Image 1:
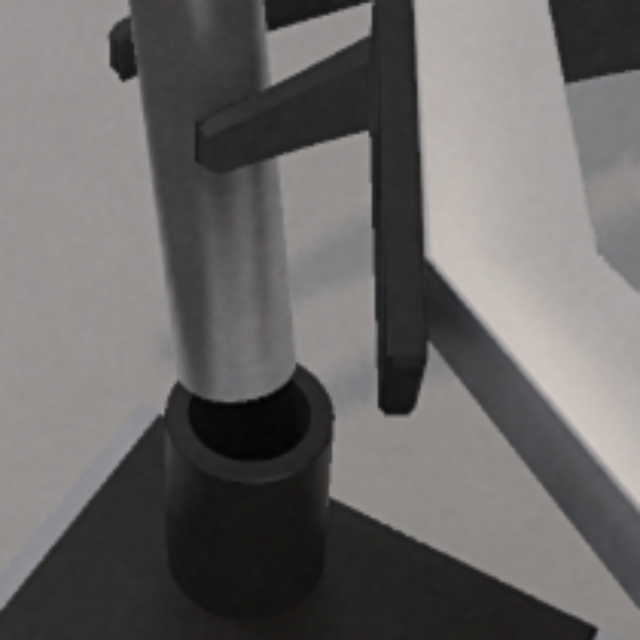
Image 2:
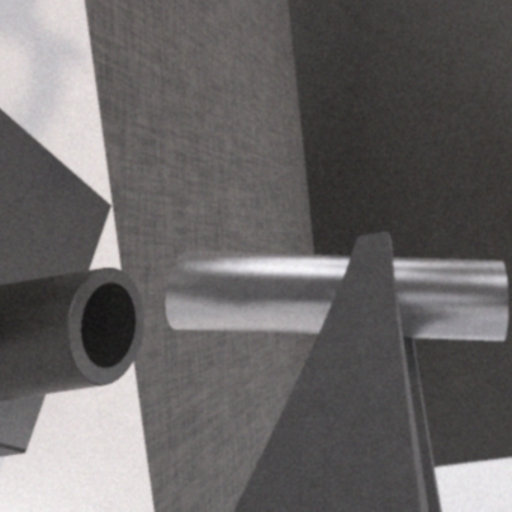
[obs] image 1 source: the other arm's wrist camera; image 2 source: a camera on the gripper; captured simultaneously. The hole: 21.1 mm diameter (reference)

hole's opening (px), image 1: (249, 412)
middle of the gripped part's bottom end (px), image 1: (235, 362)
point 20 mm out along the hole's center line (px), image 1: (251, 333)
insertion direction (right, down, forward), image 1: [0.02, 0.78, 0.63]
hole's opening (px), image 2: (110, 324)
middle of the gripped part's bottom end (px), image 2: (183, 289)
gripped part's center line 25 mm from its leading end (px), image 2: (278, 292)
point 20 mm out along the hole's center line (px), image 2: (183, 312)
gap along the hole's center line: 19.0 mm
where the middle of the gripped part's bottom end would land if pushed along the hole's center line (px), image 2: (115, 300)
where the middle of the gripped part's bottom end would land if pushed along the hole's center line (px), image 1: (234, 438)
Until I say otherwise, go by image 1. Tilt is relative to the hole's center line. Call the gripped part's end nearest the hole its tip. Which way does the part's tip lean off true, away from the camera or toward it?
Toward
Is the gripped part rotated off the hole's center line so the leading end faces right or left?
right
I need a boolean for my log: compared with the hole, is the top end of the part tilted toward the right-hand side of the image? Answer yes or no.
no
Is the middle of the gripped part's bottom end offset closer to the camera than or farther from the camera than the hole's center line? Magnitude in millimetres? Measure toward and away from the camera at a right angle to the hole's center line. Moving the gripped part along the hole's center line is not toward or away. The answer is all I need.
5.7 mm closer
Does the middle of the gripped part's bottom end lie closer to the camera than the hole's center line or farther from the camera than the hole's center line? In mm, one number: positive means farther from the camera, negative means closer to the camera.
-5.7
